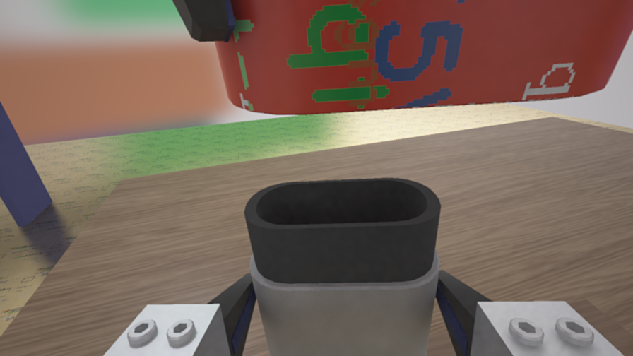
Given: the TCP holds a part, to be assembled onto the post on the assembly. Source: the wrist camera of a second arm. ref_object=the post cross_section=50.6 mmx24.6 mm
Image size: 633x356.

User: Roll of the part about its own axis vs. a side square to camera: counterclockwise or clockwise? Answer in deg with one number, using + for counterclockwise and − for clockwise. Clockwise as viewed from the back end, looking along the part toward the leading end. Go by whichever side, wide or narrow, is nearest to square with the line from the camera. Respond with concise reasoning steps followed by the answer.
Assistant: Across its leading end, its midline runs from [234, 91] to [575, 68]
Square to the camera, that would run from [247, 81] to [605, 78]
So it's rolled about 14° counterclockwise
Answer: 14

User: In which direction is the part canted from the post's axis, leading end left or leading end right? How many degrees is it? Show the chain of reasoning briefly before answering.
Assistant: Leading end at [398, 80]
10 mm back along its center line: [404, 9]
If it were straight, that would be at [402, 9]
The difference has a component of 1.3 px right
At about 7.07 px/mm, that's 1.3 / 7.07 = 0.2 mm
Its back end leans asin(0.2 / 10) = 1° that way, so its leading end points left
Answer: 1° left

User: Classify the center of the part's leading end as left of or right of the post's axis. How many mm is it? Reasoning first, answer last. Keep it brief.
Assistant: Leading end at [398, 80], post at [339, 199]
Gap along the axis ≈ 31.5 mm
Pushed straight on, it lands at [390, 235]
Its miss has a component of 50.8 px right
Scale that way ≈ 4.22 px/mm
Offset = 50.8 / 4.22 = 12.0 mm
Answer: 12.0 mm right

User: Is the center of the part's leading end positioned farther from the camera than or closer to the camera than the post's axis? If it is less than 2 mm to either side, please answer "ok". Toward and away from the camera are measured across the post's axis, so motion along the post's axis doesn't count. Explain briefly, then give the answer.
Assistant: Leading end at [398, 80], post at [339, 199]
Gap along the axis ≈ 31.5 mm
Pushed straight on, it lands at [390, 235]
Its miss has a component of 34.2 px closer to the camera
Scale that way ≈ 2.32 px/mm
Offset = 34.2 / 2.32 = 14.7 mm
Answer: closer

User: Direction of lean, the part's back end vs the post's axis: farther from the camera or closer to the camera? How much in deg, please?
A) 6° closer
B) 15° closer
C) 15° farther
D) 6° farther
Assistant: A

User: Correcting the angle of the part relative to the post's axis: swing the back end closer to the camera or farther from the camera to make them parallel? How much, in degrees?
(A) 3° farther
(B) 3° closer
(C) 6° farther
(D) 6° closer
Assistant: C

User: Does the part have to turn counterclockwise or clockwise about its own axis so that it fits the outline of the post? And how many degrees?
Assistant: 1° clockwise

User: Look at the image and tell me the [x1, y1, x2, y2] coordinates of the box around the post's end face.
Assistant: [244, 177, 439, 228]

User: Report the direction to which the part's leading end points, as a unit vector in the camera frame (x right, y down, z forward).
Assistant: [0.07, 0.85, 0.53]

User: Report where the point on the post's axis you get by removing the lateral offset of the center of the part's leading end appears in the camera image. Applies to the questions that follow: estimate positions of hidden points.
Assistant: [333, 75]

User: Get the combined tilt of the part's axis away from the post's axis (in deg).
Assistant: 6
